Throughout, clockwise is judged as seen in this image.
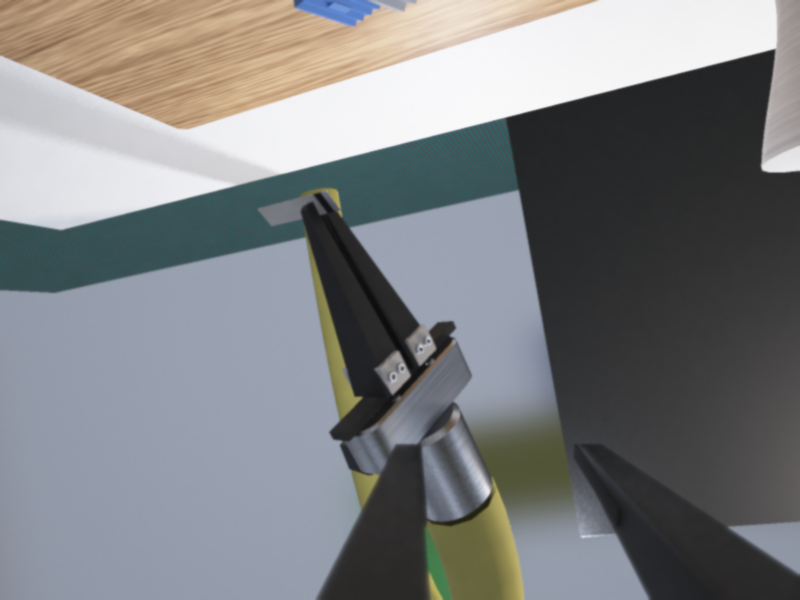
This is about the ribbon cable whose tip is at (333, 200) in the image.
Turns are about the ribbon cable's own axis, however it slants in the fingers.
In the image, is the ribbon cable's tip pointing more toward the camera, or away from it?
Toward
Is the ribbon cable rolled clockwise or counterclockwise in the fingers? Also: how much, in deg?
Counterclockwise, 16°
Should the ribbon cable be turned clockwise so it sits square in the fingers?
Yes
